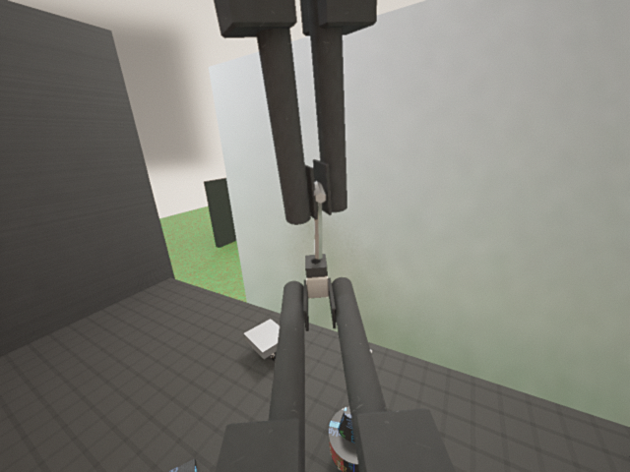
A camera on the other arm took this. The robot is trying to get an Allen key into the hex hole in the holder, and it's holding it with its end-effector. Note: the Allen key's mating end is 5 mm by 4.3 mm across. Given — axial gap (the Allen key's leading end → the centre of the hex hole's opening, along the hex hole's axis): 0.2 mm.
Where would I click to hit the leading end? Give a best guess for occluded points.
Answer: x=318, y=257
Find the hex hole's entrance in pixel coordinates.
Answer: x=315, y=260
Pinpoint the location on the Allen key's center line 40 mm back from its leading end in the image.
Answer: x=317, y=193
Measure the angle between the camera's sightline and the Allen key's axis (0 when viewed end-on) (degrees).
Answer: 56°
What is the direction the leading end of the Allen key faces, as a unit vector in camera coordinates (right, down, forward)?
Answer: [0.02, 0.87, 0.48]
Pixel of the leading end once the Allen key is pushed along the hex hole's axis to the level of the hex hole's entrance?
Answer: x=318, y=257
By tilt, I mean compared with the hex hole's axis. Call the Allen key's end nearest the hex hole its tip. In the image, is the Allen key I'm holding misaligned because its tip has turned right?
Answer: No
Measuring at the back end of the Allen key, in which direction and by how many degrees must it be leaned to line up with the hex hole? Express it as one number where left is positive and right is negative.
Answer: +2°
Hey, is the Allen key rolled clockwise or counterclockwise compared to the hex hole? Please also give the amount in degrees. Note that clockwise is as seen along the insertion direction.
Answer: Hard to tell from this view: probably between 39° clockwise and 8° counterclockwise. A closer look or another angle would help.
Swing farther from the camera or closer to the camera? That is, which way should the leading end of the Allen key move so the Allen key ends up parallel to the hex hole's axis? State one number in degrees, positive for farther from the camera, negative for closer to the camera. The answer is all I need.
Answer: 0
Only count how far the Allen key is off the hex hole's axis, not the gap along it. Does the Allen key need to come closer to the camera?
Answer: Yes.
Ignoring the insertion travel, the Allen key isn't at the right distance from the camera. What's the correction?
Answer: Bring it closer to the camera.
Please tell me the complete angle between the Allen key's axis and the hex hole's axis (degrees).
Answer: 2°
